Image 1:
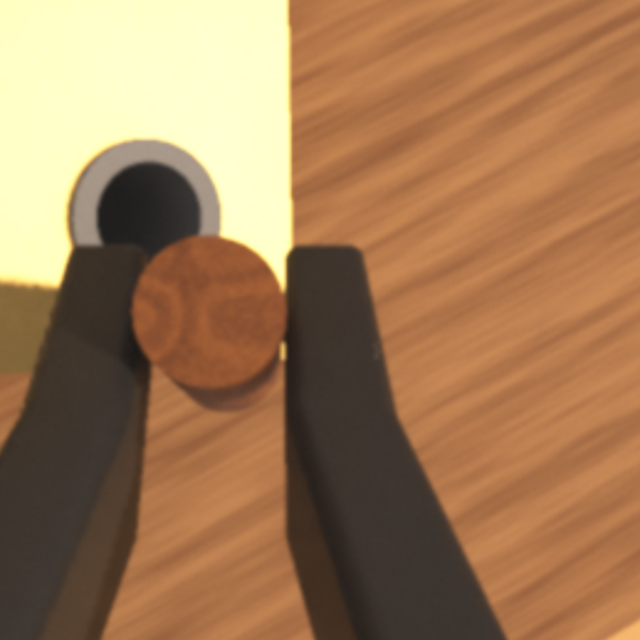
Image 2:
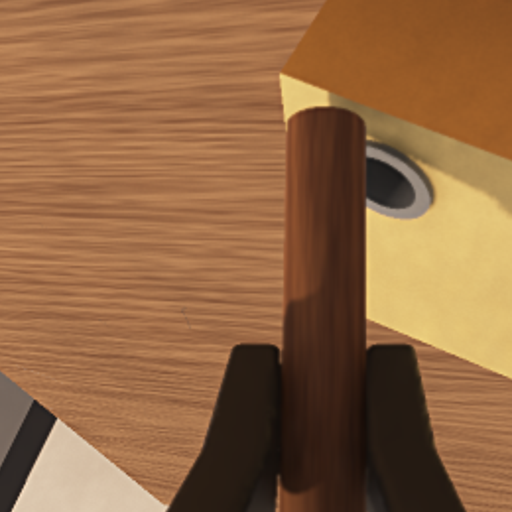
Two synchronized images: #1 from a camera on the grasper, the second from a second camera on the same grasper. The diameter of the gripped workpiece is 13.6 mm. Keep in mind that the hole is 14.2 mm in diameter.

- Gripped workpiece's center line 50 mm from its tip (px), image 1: (215, 327)
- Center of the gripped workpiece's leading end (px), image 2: (326, 126)
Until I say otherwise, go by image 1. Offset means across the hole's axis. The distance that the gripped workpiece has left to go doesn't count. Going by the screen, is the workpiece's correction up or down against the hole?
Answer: The correction is up on the screen.
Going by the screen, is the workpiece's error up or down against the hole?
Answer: The error is down on the screen.
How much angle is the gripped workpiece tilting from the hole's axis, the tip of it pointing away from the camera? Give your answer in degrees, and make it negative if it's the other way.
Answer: +26
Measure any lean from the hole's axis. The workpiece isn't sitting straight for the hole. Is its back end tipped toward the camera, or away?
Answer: Toward
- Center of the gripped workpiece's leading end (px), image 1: (227, 358)
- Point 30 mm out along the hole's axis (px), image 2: (307, 312)
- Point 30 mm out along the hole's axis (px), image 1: (252, 220)
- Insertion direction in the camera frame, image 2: [0.43, -0.82, 0.37]
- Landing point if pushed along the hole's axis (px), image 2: (338, 106)
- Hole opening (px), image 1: (149, 218)
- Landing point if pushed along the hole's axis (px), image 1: (211, 355)
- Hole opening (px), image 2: (380, 183)
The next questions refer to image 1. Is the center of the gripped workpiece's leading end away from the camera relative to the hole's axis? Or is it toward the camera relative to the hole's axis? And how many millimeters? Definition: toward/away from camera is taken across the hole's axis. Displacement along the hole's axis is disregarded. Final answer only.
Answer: Away, 10.5 mm
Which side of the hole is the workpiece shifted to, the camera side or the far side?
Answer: The far side, 10.5 mm.
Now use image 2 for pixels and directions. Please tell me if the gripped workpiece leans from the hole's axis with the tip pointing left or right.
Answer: Left
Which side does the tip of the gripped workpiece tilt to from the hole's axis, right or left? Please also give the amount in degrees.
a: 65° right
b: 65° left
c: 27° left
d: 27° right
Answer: c
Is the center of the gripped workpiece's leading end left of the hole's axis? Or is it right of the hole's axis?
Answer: Left
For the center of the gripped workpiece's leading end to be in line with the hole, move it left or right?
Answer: Right
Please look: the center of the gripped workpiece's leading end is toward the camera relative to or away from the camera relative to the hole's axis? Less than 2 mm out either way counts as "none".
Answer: Toward
